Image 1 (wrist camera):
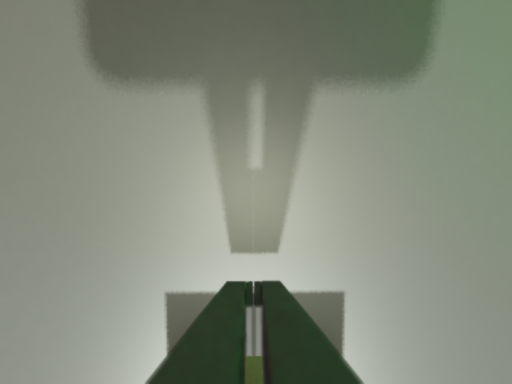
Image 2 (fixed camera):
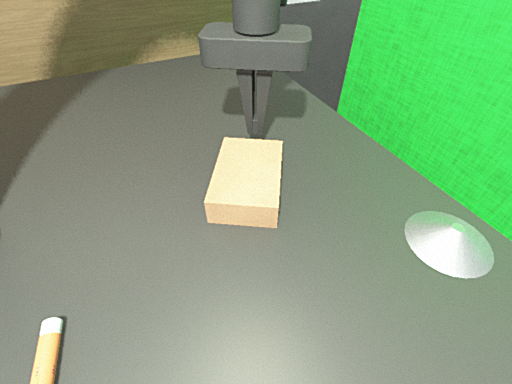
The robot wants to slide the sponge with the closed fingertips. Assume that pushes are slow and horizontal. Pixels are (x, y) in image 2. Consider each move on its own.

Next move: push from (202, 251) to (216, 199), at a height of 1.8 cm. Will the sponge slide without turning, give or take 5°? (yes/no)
no

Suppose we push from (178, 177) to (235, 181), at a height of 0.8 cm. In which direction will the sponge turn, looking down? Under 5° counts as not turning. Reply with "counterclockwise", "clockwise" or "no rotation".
no rotation

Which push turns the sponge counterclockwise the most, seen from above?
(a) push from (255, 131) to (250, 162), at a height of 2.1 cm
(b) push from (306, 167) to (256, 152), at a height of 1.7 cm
(b)

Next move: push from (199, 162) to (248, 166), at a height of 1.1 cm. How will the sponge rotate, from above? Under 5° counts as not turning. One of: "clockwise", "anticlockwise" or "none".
clockwise

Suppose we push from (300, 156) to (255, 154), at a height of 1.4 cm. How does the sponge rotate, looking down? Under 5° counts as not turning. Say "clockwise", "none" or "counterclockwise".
counterclockwise

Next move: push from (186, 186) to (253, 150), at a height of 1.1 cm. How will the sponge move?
It slides, and turns clockwise by about 30° (seen from above).

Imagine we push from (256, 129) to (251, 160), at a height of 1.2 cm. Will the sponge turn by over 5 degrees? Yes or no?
No

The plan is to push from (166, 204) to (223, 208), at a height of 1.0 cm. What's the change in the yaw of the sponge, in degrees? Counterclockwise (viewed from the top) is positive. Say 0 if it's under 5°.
17

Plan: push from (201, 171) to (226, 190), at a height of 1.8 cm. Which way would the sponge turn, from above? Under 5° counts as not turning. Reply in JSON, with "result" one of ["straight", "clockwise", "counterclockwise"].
{"result": "counterclockwise"}
